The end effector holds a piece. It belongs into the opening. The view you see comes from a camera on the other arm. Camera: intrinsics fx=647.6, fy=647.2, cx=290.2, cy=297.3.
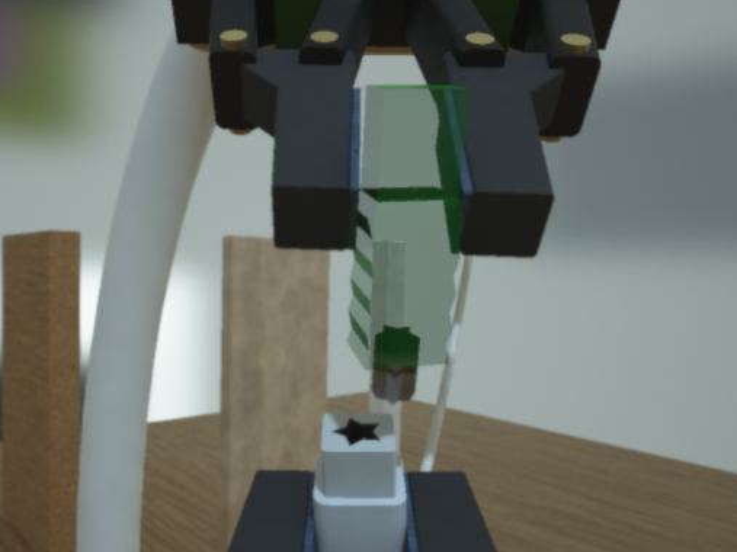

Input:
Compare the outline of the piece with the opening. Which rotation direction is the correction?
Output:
Clockwise
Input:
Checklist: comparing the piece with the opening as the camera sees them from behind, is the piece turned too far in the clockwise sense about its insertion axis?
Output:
No
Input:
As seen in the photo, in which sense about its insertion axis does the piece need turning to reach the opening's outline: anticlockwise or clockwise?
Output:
clockwise
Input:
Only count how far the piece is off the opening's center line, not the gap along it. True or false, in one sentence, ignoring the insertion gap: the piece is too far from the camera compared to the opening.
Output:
False, it is not too far from the camera.
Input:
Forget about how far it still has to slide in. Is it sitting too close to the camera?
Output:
Yes
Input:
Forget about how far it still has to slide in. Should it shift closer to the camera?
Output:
No
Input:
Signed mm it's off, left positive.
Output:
-5.1 mm
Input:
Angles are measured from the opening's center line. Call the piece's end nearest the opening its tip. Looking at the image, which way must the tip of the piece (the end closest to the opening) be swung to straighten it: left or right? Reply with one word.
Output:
right
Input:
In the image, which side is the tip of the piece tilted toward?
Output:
Left
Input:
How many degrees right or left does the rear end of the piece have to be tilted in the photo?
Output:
4° left.
